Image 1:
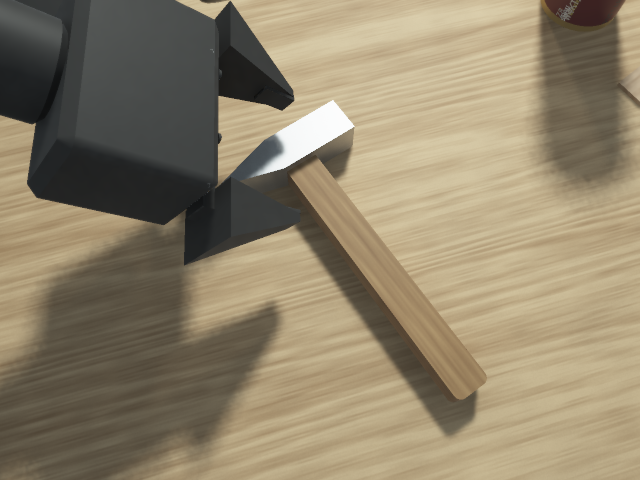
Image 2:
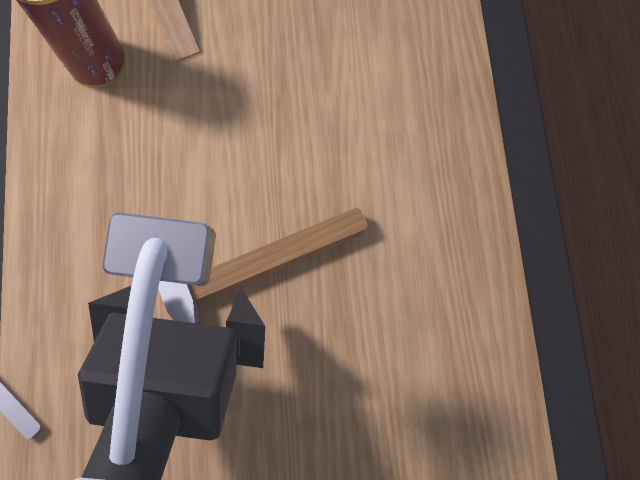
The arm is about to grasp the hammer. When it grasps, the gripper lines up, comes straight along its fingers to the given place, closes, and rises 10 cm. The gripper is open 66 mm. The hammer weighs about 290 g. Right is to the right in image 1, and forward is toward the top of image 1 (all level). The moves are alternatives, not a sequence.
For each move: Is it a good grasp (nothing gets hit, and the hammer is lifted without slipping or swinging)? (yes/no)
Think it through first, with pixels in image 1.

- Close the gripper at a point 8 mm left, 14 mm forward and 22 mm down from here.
Open fingertips: [278, 108] and [282, 207]
Their height above the table: 18 mm
Way in: clear.
The fingers overlap it by 14 mm from their tips.
Width at the pads: 30 mm
Once gripped, the pads press on it about 10° from head-on.
Weight: about 290 g
Center of mass: [303, 163]
The pads can hold that.
Answer: yes

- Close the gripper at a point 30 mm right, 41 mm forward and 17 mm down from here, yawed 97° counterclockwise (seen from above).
Open fingertips: [288, 120] and [397, 102]
Their height above the table: 23 mm
Way in: a finger hits the hammer at [288, 131].
Answer: no

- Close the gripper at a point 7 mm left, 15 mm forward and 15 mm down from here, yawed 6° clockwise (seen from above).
Open fingertips: [276, 199] and [284, 99]
Their height above the table: 25 mm
Way in: clear.
The fingers overlap it by 3 mm from their tips.
They meet a corner or a slope.
That's too steep for friction to hold.
Answer: no

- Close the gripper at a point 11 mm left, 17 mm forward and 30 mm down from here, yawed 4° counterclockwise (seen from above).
Open fingertips: [271, 111] and [281, 207]
Their height above the table: 10 mm
Way in: clear.
The fingers overlap it by 26 mm from their tips.
Width at the pads: 26 mm
Once gripped, the pads press on it about 10° from head-on.
Weight: about 290 g
Center of mass: [303, 163]
The pads can hold that.
Answer: yes

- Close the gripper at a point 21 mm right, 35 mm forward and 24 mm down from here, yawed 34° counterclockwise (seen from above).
Open fingertips: [296, 90] and [364, 164]
Their height above the table: 15 mm
Way in: clear.
The fingers overlap it by 18 mm from their tips.
Width at the pads: 23 mm
Once gripped, the pads press on it head-on.
Weight: about 290 g
Center of mass: [303, 163]
The pads can hold that.
Answer: yes

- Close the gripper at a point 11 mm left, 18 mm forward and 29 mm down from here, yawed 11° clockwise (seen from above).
Open fingertips: [267, 206] and [284, 110]
Their height above the table: 11 mm
Way in: clear.
The fingers overlap it by 25 mm from their tips.
Width at the pads: 34 mm
Once gripped, the pads press on it about 15° from head-on.
Weight: about 290 g
Center of mass: [303, 163]
The pads can hold that.
Answer: yes

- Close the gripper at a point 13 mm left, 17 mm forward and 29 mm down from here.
Open fingertips: [271, 110] and [274, 206]
Their height above the table: 11 mm
Way in: clear.
The fingers overlap it by 24 mm from their tips.
Width at the pads: 26 mm
Once gripped, the pads press on it about 10° from head-on.
Weight: about 290 g
Center of mass: [303, 163]
The pads can hold that.
Answer: yes
